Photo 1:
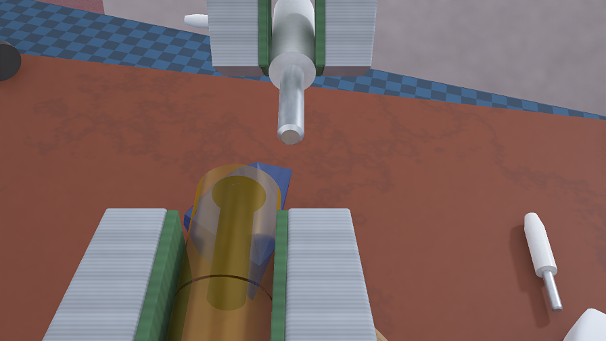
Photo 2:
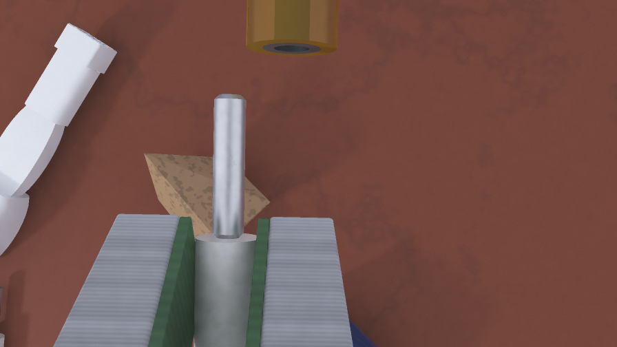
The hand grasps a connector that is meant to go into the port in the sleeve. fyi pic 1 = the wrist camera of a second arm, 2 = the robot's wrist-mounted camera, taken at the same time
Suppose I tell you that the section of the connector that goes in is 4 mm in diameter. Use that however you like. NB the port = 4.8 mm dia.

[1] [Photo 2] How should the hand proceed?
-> Shift the connector 7.9 mm right and 4.8 mm away from the camera. Then push it straight in.
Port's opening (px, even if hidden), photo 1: [238, 195]
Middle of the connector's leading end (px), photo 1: [290, 137]
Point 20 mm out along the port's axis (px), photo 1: [248, 114]
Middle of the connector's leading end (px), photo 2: [230, 95]
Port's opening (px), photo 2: [291, 48]
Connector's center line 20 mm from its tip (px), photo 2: [227, 252]
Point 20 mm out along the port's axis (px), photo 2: [288, 196]
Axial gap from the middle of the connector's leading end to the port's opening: 7.0 mm
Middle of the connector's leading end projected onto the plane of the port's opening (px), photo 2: [231, 39]
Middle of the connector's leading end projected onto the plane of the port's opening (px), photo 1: [289, 168]
